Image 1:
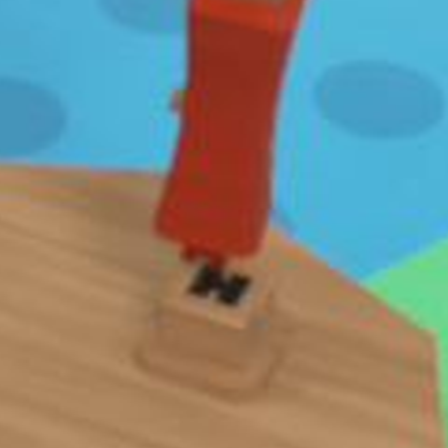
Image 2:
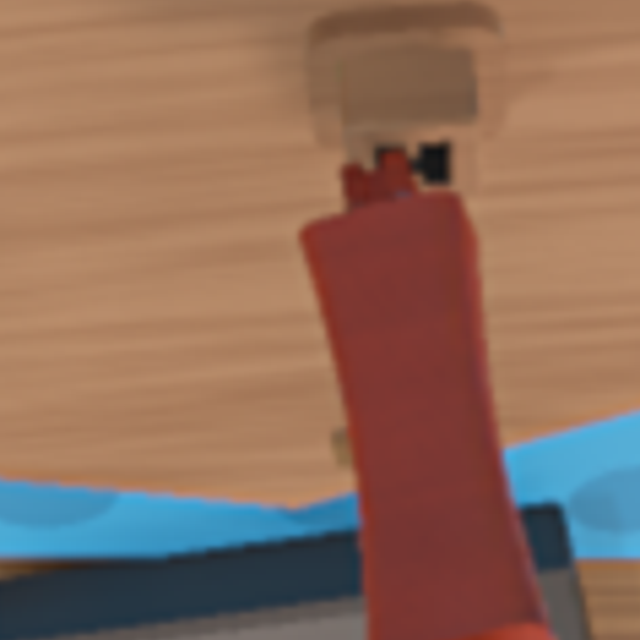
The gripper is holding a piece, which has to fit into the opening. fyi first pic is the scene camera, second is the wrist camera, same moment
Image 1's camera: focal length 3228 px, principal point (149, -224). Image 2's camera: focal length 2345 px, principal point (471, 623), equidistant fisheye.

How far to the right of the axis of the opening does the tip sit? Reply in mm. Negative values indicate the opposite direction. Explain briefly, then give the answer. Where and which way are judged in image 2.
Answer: Tip at (377, 173), opening at (413, 165)
Gap along the axis ≈ 1.7 mm
Pushed straight in, it lands at (376, 150)
Its miss has a component of 36.4 px left
Scale that way ≈ 16.29 px/mm
Offset = 36.4 / 16.29 = 2.2 mm
Answer: -2.2
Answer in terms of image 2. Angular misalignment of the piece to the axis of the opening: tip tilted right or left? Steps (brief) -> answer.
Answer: Tip at (377, 173)
20 mm back along its center line: (431, 472)
If it were straight, that would be at (400, 465)
The difference has a component of 30.5 px right
At about 17.59 px/mm, that's 30.5 / 17.59 = 1.7 mm
Its back end leans asin(1.7 / 20) = 5° that way, so its tip points left
Answer: left
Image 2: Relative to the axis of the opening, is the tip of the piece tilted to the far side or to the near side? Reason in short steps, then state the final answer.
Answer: If it were straight, the piece would be seen about 55° from end-on
It's seen about 60° from end-on
Its back end leans 60 - 55 = 5° to the far side, so its tip points to the near side
Answer: near side
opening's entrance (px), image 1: (219, 285)
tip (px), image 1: (206, 252)
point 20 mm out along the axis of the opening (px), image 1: (235, 108)
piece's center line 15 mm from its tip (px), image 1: (226, 131)
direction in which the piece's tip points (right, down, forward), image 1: [-0.11, 0.80, 0.59]
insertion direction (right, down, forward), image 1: [-0.06, 0.86, 0.50]
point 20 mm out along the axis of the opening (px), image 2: (438, 452)
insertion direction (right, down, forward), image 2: [-0.08, -0.91, 0.40]
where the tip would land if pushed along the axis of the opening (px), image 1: (205, 266)
